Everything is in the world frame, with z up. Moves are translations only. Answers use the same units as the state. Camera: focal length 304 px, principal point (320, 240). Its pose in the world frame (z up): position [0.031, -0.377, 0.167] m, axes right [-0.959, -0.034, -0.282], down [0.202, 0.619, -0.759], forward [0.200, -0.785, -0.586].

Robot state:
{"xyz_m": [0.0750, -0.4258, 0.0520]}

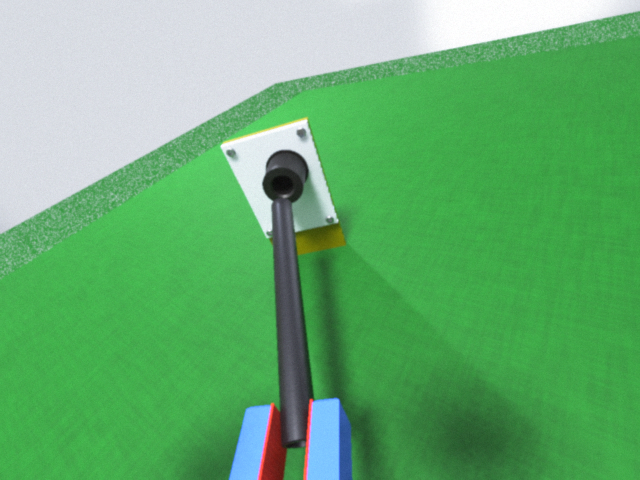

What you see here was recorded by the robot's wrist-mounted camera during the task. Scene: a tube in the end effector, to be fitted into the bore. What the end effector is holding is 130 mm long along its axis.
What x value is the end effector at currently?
0.0750
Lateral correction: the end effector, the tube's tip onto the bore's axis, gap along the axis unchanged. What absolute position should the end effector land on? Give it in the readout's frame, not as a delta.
[0.0732, -0.4258, 0.0591]
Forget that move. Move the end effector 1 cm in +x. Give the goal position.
[0.0850, -0.4258, 0.0520]
